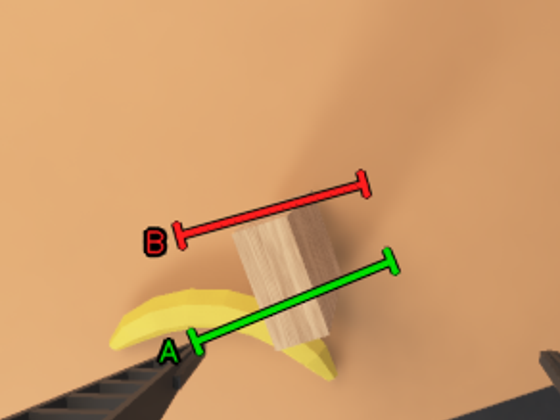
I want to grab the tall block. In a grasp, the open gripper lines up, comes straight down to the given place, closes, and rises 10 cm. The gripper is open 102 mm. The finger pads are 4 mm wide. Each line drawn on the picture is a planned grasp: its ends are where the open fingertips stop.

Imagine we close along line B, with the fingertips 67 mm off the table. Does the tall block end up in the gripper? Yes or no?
Yes
